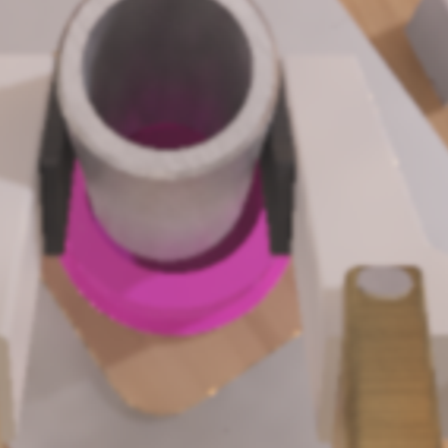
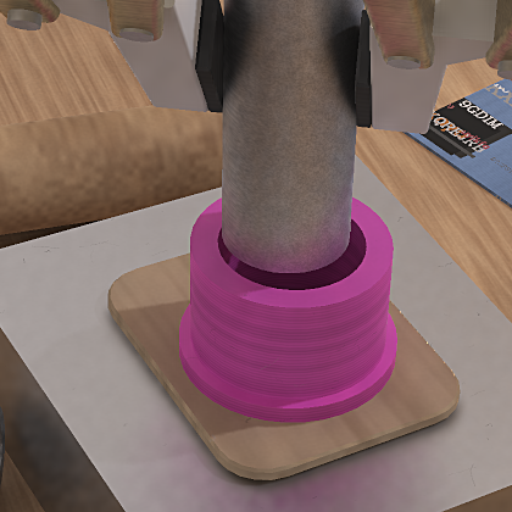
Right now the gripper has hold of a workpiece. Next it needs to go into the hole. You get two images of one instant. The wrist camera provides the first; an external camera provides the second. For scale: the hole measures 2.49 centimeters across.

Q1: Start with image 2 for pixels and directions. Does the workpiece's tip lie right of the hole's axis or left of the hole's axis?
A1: left

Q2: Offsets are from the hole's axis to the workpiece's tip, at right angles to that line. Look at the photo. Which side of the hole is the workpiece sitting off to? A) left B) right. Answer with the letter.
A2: A

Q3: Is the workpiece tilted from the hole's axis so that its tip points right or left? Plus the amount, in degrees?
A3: 0°

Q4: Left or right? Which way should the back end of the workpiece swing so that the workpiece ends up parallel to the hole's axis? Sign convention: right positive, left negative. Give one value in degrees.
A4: 0

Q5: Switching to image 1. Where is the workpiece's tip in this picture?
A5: x=167, y=181

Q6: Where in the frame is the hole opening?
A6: x=175, y=184

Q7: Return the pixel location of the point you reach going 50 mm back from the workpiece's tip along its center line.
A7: x=167, y=89

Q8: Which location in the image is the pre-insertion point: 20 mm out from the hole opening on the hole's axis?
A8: x=176, y=154

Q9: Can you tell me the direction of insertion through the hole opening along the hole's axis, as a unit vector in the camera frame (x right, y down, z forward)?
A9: [0.02, 0.25, 0.97]

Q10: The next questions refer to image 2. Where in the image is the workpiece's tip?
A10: x=286, y=233

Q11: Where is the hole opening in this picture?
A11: x=292, y=242

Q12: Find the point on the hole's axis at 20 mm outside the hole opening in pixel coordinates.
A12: x=296, y=145

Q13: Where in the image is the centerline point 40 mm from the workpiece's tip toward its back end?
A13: x=293, y=27

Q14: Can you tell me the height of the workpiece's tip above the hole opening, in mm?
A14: 2.0 mm

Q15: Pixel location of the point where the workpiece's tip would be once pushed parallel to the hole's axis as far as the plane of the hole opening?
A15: x=285, y=242

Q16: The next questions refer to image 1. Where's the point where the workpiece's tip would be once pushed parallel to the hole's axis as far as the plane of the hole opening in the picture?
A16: x=167, y=184
